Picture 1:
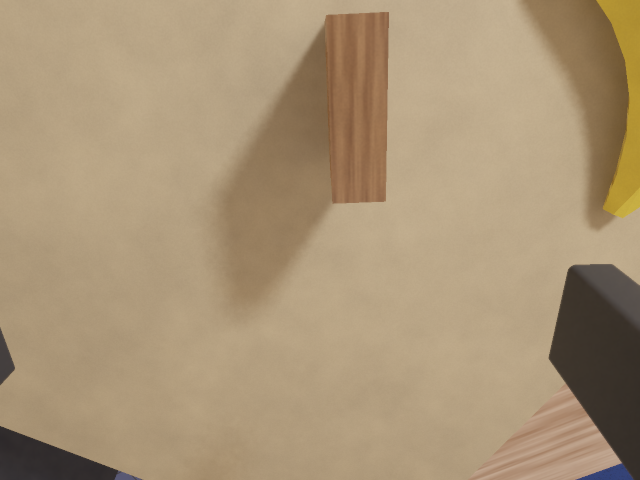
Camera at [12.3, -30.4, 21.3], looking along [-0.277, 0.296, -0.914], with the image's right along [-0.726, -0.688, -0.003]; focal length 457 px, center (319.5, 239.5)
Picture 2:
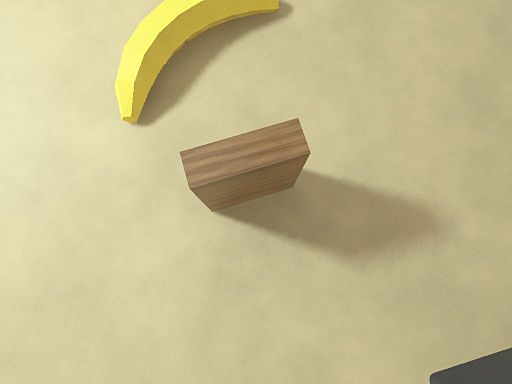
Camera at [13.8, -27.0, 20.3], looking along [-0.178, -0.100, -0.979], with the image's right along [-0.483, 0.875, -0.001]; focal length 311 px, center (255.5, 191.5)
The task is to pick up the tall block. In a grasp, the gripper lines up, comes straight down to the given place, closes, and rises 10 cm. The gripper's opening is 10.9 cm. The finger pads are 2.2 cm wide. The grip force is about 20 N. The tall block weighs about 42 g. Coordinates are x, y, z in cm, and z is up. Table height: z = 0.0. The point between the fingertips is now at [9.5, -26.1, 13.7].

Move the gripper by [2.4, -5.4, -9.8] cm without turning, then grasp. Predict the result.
It's held firmly, and lifts cleanly.
